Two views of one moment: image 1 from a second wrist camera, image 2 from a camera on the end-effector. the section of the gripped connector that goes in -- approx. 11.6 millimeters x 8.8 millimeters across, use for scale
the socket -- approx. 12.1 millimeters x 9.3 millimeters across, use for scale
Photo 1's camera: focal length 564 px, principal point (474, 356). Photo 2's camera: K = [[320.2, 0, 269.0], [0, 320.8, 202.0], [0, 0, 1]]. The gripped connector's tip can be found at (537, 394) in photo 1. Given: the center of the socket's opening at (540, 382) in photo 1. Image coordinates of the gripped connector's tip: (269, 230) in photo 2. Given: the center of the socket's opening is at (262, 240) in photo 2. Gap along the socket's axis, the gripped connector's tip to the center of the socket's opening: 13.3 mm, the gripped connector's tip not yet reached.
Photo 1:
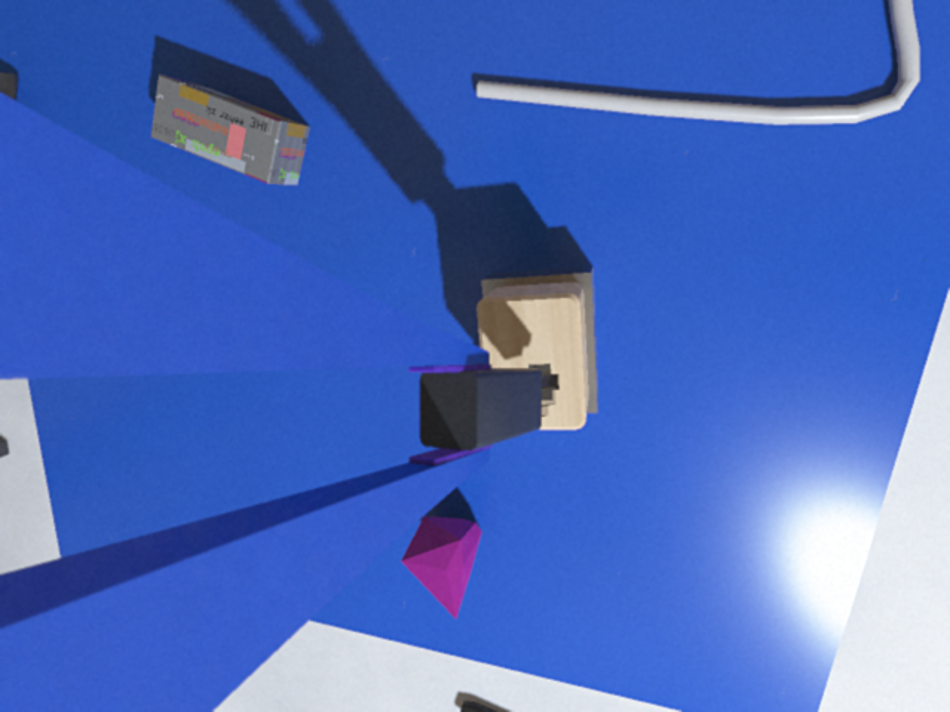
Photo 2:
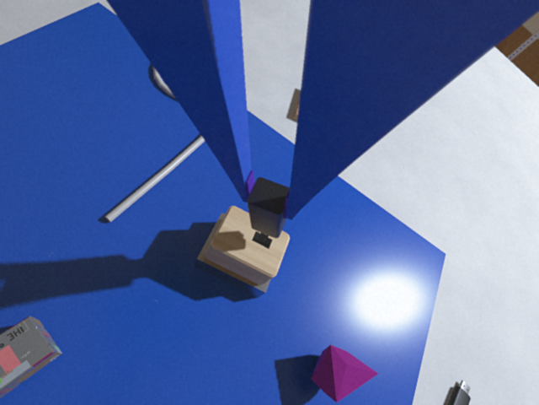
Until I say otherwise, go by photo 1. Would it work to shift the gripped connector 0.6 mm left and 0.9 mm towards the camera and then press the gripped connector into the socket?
No. That move goes the wrong way. Tilt the gripped connector's rear end 18.1 degrees right and 9.7 degrees away from the camera, pivoting on its tip. Move the gripped connector 0.6 mm left and 0.9 mm away from the camera. Then guide it straight in.

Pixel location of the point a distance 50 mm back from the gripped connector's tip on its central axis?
(453, 409)

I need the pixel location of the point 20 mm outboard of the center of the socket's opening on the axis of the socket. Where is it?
(531, 404)

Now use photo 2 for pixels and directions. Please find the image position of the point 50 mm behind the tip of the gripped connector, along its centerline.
(269, 197)

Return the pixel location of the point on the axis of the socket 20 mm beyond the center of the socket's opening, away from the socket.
(273, 227)

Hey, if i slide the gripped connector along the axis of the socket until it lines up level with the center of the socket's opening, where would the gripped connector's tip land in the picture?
(262, 238)

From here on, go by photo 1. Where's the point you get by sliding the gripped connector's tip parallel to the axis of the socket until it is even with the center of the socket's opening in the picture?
(543, 380)

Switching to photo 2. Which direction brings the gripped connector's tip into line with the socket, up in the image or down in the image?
down
